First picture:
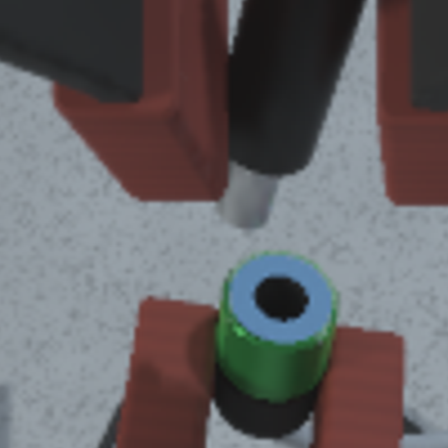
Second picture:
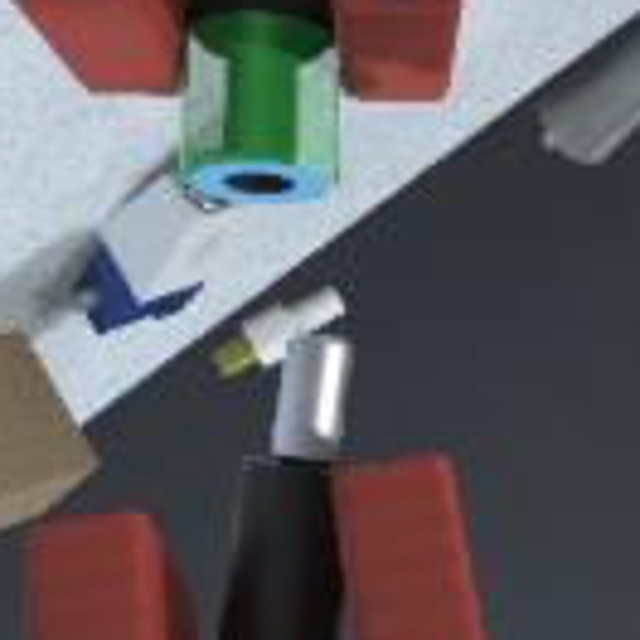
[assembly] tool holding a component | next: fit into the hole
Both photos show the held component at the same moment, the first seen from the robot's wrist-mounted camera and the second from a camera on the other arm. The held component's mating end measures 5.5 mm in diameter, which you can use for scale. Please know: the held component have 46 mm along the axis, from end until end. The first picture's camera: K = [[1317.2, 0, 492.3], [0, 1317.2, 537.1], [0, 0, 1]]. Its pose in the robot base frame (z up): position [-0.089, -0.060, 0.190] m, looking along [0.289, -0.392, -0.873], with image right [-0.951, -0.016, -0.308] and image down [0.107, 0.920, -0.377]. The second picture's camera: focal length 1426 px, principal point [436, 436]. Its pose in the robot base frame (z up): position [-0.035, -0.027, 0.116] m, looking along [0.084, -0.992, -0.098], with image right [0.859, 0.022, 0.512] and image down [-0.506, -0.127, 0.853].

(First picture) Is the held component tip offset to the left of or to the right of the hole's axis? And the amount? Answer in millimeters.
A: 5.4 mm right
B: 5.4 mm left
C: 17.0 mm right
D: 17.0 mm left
B

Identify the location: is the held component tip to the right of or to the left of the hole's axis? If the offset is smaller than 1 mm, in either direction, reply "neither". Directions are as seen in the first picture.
Left

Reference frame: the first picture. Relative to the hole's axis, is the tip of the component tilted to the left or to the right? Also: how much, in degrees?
Left, 6.9 deg

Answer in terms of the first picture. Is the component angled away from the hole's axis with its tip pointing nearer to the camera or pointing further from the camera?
Nearer
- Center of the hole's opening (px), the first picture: [281, 298]
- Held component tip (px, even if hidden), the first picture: [240, 215]
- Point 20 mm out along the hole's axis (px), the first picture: [299, 189]
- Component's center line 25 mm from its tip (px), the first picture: [298, 22]
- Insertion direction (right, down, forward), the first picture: [-0.24, 0.38, 0.90]
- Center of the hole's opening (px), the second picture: [259, 183]
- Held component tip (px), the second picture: [321, 335]
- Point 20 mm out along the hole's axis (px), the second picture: [252, 420]
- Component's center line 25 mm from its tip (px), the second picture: [279, 632]
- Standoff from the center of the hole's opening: 12.6 mm
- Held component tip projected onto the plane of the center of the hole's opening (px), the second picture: [324, 188]
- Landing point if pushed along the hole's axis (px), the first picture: [233, 282]
